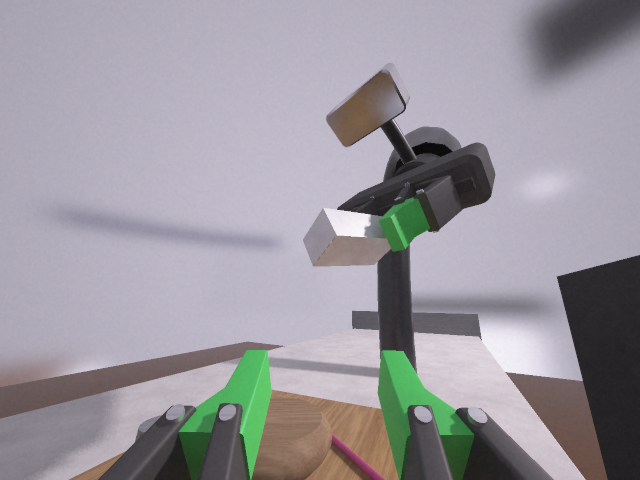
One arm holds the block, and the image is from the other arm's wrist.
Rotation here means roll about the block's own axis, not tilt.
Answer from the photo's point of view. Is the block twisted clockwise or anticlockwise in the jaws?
anticlockwise
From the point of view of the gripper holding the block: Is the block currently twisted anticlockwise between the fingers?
no
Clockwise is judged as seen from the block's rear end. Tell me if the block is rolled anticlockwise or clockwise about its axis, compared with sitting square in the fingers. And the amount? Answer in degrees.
clockwise, 28°
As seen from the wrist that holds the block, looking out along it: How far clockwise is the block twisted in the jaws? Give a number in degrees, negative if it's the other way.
+28
